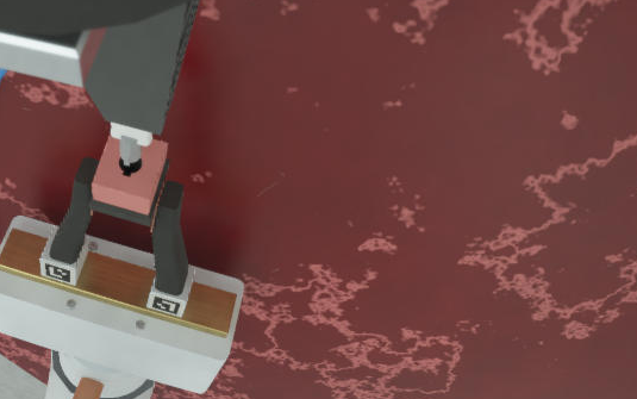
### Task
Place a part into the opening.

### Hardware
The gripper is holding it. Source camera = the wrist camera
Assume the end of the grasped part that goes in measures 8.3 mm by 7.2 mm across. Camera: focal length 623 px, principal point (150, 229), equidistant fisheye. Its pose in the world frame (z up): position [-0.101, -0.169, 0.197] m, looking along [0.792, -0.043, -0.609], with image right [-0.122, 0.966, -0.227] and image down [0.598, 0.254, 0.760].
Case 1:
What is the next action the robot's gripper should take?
It's lined up and straight, so slide it straight in.
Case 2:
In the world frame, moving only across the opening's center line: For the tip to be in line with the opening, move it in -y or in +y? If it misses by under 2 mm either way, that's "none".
none
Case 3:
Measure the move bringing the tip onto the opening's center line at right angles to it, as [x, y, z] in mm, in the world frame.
[-0.1, 0.0, -0.2]
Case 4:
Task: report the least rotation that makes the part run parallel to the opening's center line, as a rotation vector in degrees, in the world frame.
[0, 0, 0]
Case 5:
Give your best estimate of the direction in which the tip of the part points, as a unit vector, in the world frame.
[0.94, 0.00, -0.33]
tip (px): (130, 153)
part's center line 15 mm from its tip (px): (131, 132)
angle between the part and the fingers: 2°
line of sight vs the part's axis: 25°
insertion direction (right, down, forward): [-0.04, 0.31, 0.95]
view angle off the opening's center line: 24°
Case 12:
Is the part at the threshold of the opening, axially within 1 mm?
no
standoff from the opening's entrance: 8.1 mm
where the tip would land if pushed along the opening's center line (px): (130, 163)
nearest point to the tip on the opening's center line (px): (130, 152)
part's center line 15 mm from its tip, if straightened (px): (131, 132)
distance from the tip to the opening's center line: 0.2 mm
